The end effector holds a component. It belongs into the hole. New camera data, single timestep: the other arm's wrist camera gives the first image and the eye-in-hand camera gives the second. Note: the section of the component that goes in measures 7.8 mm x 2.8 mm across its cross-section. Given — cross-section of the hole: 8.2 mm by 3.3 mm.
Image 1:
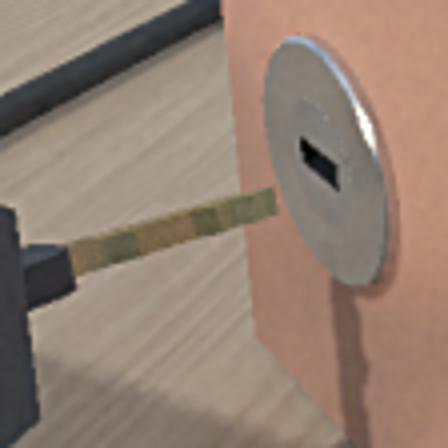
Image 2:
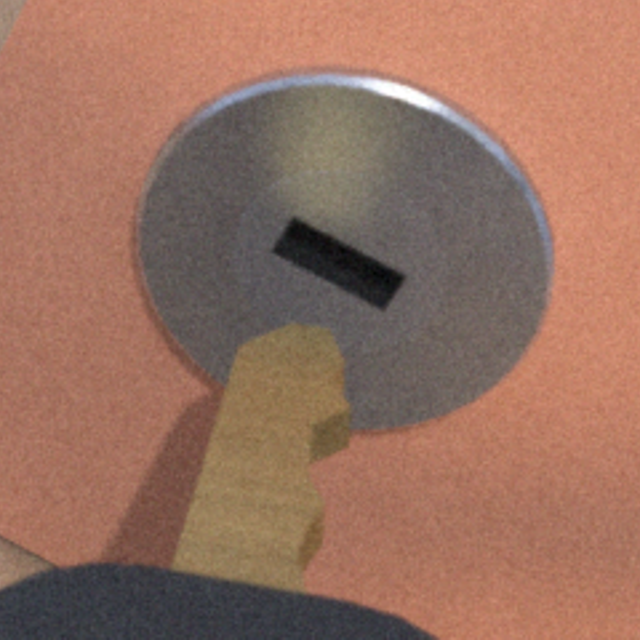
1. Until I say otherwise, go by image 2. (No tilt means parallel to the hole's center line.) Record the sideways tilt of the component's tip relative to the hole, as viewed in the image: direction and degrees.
Right, 2°
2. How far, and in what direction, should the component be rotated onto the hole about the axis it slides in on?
25 degrees clockwise
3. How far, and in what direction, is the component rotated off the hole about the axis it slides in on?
25 degrees counterclockwise
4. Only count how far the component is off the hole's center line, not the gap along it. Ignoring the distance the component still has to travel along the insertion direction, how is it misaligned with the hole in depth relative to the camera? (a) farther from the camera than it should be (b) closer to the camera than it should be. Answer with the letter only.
a
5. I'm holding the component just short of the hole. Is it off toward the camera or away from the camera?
It's off away from the camera.
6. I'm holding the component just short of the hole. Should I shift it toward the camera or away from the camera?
I should shift it toward the camera.
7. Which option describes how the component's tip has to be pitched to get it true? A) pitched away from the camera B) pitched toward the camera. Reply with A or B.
B
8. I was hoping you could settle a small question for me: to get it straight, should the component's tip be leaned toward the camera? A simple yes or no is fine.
Yes
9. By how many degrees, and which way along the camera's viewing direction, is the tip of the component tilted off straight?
2° away from the camera
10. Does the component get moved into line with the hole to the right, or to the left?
right
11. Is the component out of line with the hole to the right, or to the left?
left
